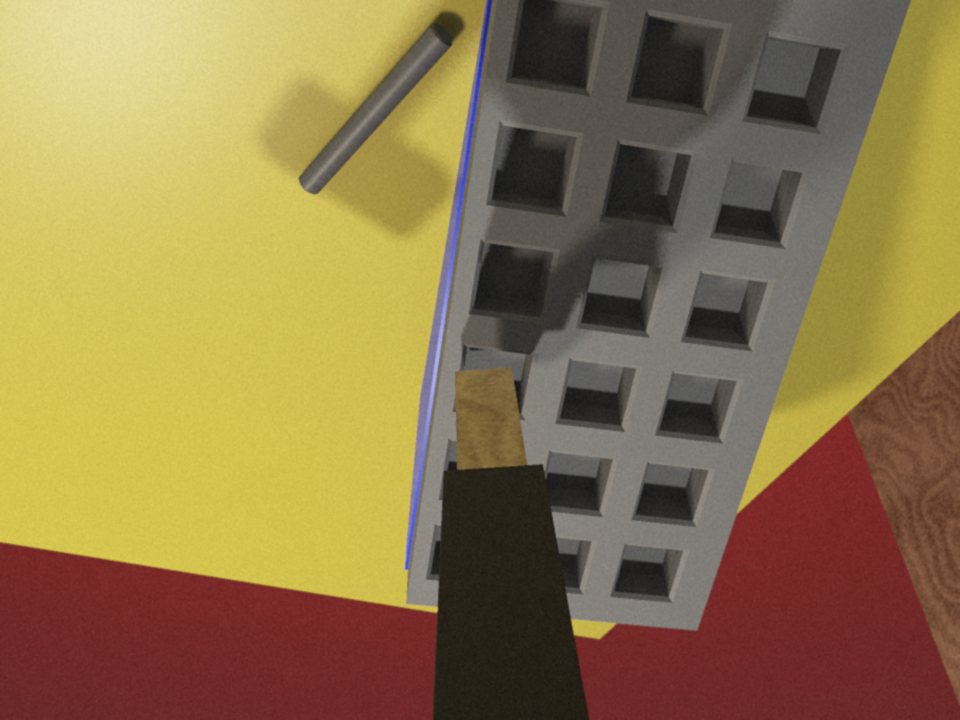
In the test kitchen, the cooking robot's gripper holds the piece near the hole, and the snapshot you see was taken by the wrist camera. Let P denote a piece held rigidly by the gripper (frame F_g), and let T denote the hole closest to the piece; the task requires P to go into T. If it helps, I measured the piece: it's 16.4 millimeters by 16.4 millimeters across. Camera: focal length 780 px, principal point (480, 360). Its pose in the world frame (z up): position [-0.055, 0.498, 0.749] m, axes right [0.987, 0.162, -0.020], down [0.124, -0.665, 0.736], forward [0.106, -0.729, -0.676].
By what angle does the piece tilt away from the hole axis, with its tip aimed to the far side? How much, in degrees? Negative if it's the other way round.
-3
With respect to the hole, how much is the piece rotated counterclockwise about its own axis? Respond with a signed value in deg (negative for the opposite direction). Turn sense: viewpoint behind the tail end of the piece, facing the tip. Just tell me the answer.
13
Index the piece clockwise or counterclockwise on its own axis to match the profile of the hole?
clockwise
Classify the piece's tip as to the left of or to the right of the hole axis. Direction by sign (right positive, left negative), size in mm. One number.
-3.6
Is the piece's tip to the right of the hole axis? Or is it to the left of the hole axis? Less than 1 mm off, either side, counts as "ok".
left
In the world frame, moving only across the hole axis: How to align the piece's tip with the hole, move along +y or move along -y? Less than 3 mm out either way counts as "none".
none
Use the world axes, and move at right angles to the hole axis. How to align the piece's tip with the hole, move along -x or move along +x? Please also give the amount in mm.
+x, 4.3 mm
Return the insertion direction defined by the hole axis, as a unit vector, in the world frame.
[0.00, -0.41, -0.91]
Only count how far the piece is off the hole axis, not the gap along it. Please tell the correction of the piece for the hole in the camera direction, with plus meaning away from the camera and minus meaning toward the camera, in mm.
+3.0 mm
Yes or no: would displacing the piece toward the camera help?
No
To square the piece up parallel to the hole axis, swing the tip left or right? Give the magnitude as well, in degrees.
left, 1°
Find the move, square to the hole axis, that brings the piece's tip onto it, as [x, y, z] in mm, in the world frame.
[4.3, -1.7, 0.8]
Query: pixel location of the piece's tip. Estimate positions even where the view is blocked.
(484, 392)
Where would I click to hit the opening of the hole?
(495, 383)
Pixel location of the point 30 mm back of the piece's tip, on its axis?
(489, 448)
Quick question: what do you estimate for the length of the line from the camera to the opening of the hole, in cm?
24.2 cm
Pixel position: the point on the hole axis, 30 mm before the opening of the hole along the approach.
(502, 429)
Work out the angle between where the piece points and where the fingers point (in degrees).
4°
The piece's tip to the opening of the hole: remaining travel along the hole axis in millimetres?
11.7 mm
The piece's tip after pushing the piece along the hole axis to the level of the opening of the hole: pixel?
(482, 375)
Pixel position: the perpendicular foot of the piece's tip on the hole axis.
(497, 399)
